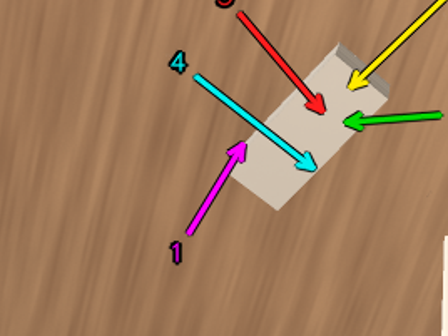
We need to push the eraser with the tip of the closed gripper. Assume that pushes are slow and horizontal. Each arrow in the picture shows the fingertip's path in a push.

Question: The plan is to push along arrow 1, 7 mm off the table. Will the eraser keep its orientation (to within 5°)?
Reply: No.
